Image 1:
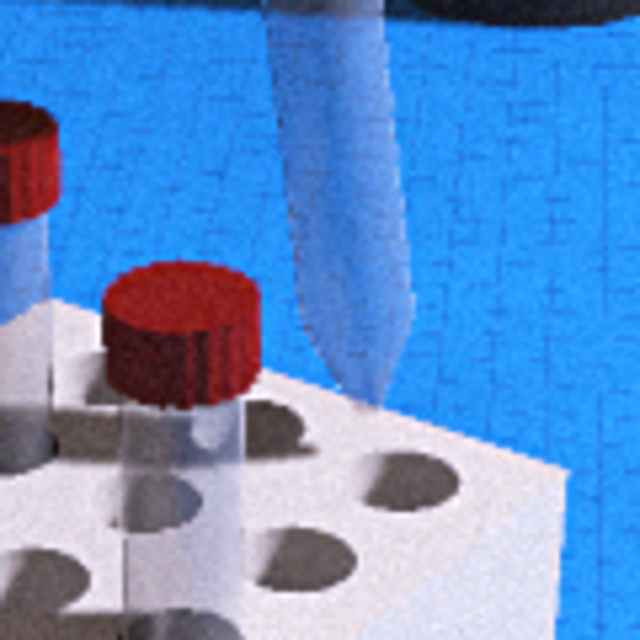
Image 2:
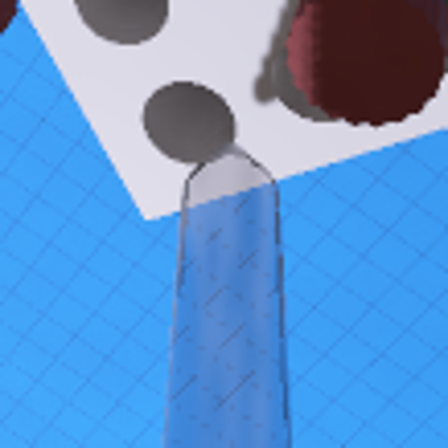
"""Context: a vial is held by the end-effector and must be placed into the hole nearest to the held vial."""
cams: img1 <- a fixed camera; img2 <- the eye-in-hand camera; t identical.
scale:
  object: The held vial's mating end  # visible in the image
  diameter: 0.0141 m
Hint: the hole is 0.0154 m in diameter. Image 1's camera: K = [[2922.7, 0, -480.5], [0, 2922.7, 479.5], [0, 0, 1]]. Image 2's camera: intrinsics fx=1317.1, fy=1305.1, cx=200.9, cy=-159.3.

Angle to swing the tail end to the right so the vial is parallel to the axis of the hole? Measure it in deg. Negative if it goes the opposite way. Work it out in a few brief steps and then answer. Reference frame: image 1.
Tip at (367, 408)
50 mm back along its center line: (325, 40)
If it were straight, that would be at (380, 55)
The difference has a component of 55.8 px to the left
At about 8.4 px/mm, that's 55.8 / 8.4 = 6.6 mm
Its tail end leans asin(6.6 / 50) = 8° that way, so its tip points to the right
Answer: 8
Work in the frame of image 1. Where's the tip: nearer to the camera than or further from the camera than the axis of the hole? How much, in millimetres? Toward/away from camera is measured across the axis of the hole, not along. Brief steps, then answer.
Image 1: tip at (367, 408), hole at (398, 480)
Image 2: tip at (231, 152), hole at (189, 123)
Let g be the gap along the axis, d the offset away from image 1's camera, and s the offset to the right in image 1
s ≈ -4.2 mm
In image 1 it looks 9.3 mm out along the axis: 0.85 g + 0.52 d = 9.3
In image 2 it looks 7.6 mm across the axis (right is positive): 0.98 d - 0.2 s = 7.6
Solving: g = 6.7 mm, d = 6.9 mm
Answer: further, 6.9 mm
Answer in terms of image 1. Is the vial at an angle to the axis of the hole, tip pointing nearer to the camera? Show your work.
If it were straight, the vial would be seen about 60° from end-on
It's seen about 68° from end-on
Its tail end leans 68 - 60 = 8° further from the camera, so its tip points nearer to the camera
Answer: yes
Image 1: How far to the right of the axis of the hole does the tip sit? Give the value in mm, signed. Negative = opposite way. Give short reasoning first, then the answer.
Tip at (367, 408), hole at (398, 480)
Gap along the axis ≈ 6.6 mm
Pushed straight in, it lands at (366, 451)
Its miss has a component of 33.7 px to the left
Scale that way ≈ 7.95 px/mm
Offset = 33.7 / 7.95 = 4.2 mm
Answer: -4.2
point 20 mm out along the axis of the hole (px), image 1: (404, 345)
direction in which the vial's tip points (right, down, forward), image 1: [0.21, 0.91, 0.36]
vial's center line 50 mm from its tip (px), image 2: (228, 375)
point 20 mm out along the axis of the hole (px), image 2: (158, 196)
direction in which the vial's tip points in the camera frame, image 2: [0.03, -0.30, 0.95]
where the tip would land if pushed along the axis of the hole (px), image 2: (239, 129)
